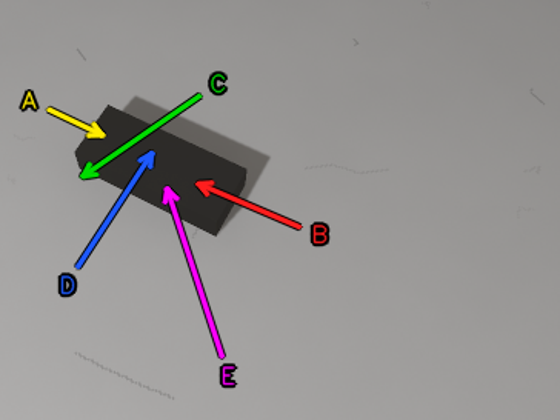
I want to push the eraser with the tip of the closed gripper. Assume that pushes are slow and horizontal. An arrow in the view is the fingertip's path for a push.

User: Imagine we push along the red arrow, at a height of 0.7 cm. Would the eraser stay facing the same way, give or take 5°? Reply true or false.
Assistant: true
